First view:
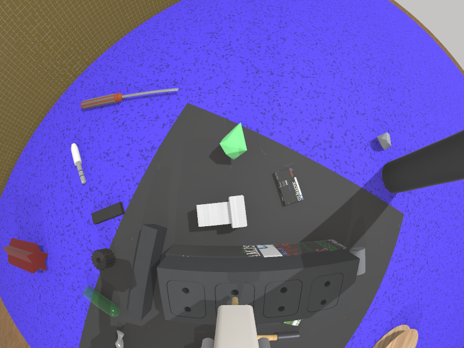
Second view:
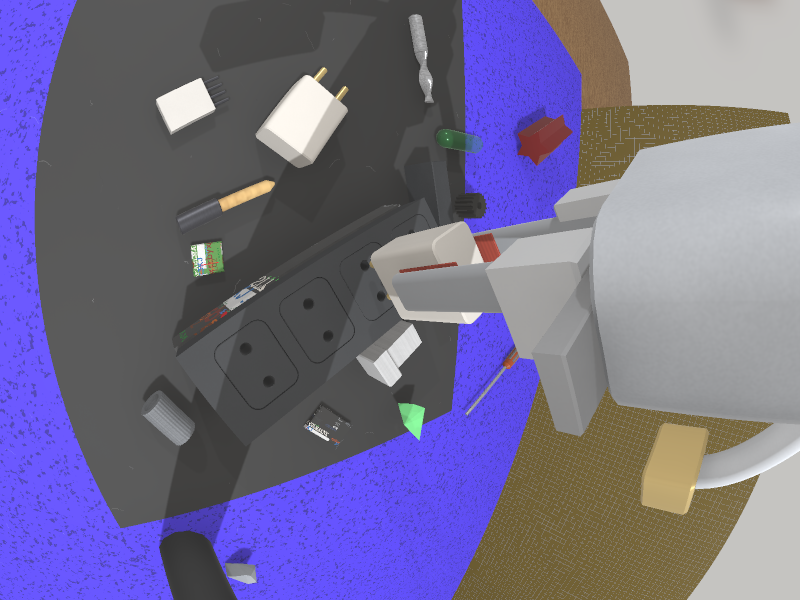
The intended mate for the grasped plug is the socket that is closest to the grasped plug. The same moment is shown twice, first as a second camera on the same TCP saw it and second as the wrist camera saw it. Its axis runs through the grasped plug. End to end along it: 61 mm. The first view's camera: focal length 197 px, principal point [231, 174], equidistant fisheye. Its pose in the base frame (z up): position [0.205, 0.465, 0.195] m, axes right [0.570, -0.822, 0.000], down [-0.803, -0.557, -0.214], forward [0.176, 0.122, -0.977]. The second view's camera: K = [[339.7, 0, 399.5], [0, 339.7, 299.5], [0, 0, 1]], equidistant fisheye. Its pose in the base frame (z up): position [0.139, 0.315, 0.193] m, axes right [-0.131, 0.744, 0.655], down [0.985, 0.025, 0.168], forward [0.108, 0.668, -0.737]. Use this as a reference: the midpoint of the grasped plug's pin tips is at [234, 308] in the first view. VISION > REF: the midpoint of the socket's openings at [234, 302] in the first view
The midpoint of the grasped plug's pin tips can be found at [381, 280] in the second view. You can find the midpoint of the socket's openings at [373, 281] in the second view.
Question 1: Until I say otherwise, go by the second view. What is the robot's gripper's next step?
It's lined up and straight, so push it straight in.
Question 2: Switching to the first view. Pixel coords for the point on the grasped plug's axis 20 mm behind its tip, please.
[235, 326]
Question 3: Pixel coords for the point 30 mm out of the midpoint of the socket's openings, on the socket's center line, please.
[235, 328]
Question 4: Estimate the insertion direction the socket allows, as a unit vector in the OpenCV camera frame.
[0.00, 0.02, 1.00]
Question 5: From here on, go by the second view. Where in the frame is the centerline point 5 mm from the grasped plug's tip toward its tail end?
[386, 279]
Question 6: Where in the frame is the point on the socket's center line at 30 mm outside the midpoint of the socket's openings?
[407, 278]
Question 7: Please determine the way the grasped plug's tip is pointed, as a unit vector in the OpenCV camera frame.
[-0.58, 0.00, 0.82]
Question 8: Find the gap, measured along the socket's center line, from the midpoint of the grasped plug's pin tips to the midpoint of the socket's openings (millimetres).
8
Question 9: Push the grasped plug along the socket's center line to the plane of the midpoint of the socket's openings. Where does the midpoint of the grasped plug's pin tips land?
[373, 280]
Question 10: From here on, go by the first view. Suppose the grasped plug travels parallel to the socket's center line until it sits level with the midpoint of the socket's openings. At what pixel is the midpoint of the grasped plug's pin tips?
[234, 302]
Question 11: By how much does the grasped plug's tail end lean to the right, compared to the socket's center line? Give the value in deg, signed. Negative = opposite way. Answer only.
0
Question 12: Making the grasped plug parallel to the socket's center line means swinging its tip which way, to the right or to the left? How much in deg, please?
0 deg
